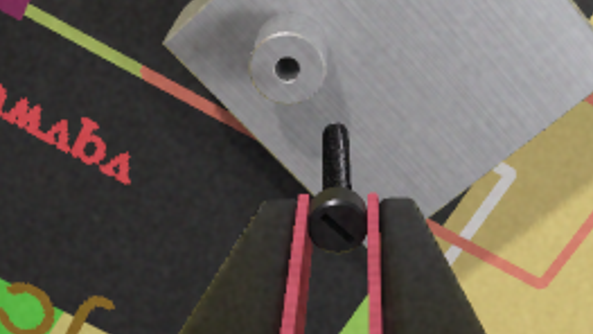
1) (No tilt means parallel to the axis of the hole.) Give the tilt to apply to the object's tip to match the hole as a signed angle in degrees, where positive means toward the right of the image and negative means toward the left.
+2°
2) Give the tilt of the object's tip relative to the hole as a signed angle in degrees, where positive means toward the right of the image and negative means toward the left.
-2°
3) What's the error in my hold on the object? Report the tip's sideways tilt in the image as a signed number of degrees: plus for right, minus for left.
-2°
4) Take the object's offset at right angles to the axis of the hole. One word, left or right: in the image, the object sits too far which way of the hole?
right
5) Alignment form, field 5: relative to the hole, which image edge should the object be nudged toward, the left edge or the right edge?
Left edge
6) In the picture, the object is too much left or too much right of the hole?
Too much right
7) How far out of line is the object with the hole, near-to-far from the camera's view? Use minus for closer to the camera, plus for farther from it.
+2.0 mm
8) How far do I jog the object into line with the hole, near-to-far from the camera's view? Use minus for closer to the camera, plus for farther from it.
-2.0 mm
